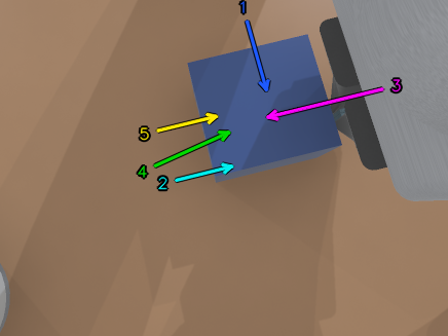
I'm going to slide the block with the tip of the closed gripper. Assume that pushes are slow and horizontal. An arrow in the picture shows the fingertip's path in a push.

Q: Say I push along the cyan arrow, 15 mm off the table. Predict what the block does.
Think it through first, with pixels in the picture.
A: The push goes from [176, 180] to [231, 166].
In the picture, it goes mostly right.
The center of mass is at [258, 114]. Projected to the push's height, it's at [256, 118].
The push's line passes below the center of mass.
Pushing right, below the center of mass, turns it counterclockwise.
Answer: It slides, and turns counterclockwise by about 10° (seen from above).
